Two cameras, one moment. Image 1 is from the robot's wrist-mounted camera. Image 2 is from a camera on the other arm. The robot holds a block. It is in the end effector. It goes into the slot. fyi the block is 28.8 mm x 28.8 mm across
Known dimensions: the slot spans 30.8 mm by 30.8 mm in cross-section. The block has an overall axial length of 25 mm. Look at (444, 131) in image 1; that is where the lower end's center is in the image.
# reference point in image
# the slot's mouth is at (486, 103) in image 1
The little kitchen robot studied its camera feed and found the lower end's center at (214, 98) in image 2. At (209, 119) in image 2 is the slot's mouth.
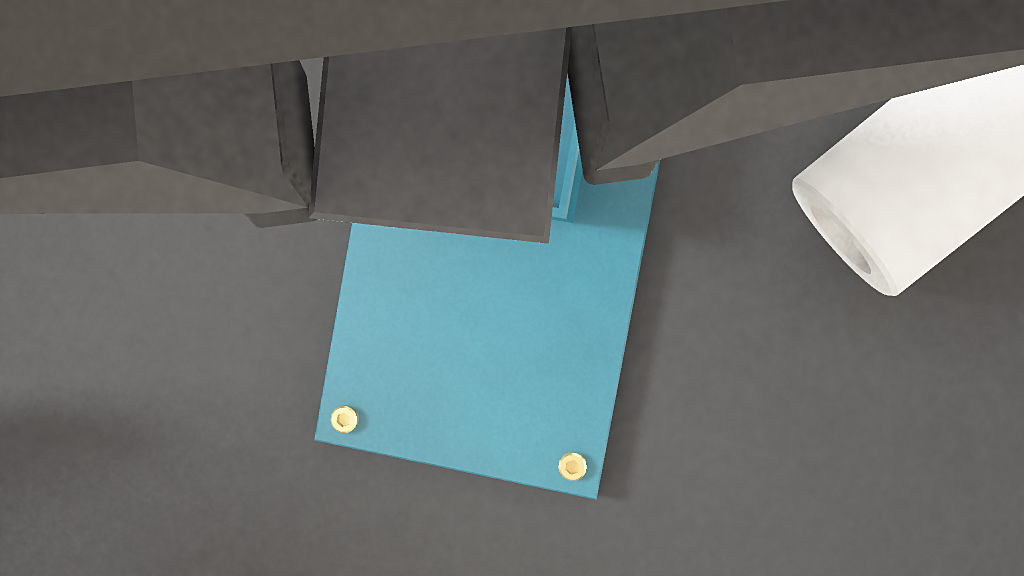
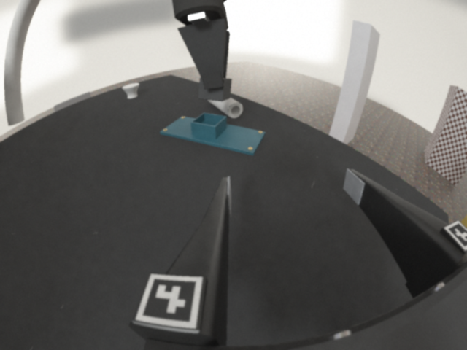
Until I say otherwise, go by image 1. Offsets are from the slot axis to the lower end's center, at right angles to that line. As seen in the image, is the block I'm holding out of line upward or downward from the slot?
downward
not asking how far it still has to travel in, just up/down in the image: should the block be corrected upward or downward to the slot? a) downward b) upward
b
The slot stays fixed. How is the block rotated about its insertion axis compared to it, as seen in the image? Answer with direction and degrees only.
counterclockwise 4.3 degrees
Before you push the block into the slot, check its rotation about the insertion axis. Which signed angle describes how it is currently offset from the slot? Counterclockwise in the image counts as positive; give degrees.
+4.3°
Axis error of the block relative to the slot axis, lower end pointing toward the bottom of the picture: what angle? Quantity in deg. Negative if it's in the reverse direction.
-1.7
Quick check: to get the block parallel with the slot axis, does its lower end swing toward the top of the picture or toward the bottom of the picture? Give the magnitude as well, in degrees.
down, 1.7°
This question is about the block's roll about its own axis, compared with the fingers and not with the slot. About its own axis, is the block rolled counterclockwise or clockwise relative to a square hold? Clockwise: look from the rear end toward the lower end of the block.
clockwise
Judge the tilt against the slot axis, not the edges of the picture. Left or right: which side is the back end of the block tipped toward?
Right
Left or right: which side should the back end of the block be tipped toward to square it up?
Left
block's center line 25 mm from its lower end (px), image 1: (441, 109)
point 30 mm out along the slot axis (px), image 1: (455, 69)
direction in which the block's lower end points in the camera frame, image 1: [-0.05, -0.05, 1.00]
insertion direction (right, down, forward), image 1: [0.12, -0.02, 0.99]
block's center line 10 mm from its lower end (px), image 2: (215, 90)
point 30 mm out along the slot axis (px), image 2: (208, 96)
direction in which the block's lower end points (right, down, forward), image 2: [-0.08, 0.86, 0.51]
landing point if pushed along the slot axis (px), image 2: (215, 120)
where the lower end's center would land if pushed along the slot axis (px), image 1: (475, 153)
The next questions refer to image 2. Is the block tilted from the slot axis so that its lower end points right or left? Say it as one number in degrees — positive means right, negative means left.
-4.5
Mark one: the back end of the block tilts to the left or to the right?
right
